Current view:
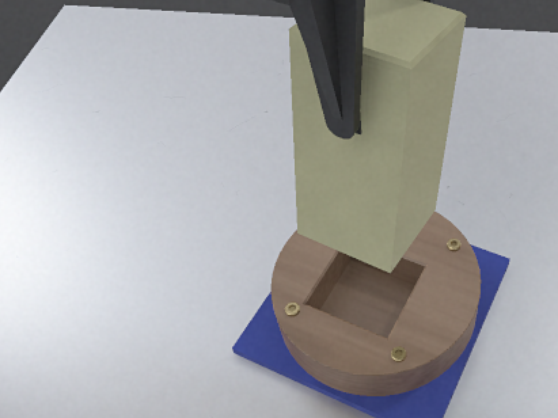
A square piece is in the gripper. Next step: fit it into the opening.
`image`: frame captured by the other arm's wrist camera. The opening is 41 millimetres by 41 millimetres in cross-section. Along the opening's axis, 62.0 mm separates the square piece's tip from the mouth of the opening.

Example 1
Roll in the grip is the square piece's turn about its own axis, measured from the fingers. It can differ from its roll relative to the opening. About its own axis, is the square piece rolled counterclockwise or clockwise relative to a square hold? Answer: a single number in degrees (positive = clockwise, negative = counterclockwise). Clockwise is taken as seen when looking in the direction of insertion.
0.0
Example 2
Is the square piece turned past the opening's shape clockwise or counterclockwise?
clockwise
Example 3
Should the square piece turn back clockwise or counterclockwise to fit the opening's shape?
counterclockwise
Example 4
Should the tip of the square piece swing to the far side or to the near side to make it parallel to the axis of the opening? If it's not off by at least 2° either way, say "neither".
far side
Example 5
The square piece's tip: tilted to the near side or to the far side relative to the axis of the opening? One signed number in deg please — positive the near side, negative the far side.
8.2
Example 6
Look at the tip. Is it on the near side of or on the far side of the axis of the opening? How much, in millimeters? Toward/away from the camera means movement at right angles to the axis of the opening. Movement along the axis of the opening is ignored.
12.9 mm to the near side
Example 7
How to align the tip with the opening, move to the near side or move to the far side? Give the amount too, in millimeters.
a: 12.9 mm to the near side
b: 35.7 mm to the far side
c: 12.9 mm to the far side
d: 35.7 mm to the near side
c
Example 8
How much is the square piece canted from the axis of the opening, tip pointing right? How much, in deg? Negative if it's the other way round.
-5.8
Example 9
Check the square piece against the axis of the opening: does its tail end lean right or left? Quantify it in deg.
5.8° right
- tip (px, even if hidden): (368, 223)
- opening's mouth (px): (366, 283)
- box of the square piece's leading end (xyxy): [302, 181, 430, 272]
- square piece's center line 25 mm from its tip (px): (371, 171)
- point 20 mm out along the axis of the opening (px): (364, 259)
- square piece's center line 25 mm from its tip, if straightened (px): (365, 178)
